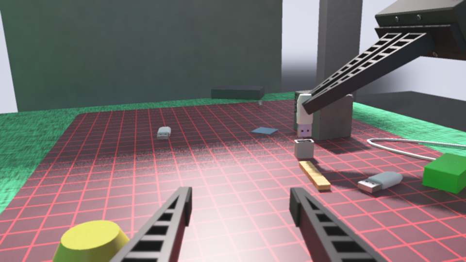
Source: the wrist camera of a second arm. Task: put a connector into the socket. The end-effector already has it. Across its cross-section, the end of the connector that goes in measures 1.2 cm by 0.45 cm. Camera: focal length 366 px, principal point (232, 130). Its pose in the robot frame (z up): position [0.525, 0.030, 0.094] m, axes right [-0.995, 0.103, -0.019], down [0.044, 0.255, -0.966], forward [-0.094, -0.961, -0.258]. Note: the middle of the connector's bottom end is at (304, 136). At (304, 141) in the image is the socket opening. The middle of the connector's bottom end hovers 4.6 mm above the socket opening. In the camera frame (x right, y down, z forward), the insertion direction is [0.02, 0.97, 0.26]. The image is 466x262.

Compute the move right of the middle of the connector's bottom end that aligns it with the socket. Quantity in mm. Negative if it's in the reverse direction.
0
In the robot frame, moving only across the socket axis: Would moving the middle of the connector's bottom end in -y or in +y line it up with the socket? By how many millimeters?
Hard to tell from this view: probably between 2 mm -y and 8 mm +y. A closer look or another angle would help.
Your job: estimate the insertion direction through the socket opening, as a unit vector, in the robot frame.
[0.00, 0.00, -1.00]
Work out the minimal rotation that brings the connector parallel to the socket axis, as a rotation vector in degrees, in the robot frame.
[0, 0, 0]
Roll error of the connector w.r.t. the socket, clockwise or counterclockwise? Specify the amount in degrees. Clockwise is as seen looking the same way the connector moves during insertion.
Unclear from this view: probably between 8° clockwise and 27° counterclockwise. A closer look or another angle would help.
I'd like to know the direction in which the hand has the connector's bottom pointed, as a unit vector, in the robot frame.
[0.00, 0.00, -1.00]
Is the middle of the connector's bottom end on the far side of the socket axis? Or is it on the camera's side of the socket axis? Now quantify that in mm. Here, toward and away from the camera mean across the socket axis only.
Can't tell exactly from this view: somewhere between 3 mm to the camera's side and 11 mm to the far side. A closer look or another angle would help.
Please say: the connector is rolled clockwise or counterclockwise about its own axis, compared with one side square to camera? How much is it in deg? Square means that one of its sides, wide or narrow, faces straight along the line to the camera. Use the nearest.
Unclear from this view: probably between 0° and 35° counterclockwise. I'd look again from closer, or from another side.
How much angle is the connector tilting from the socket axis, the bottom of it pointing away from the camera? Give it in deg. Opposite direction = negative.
0
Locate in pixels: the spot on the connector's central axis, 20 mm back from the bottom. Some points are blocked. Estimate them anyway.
(304, 114)
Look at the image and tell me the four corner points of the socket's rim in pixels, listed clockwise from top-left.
(296, 140), (310, 139), (311, 141), (298, 142)
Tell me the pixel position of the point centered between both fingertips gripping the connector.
(303, 108)
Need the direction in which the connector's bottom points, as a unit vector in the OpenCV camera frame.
[0.02, 0.97, 0.26]
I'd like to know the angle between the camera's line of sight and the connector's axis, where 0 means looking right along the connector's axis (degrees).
74
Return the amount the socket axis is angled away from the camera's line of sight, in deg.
74
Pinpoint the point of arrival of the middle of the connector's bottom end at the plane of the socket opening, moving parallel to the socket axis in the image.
(304, 141)
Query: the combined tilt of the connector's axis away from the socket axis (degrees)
0
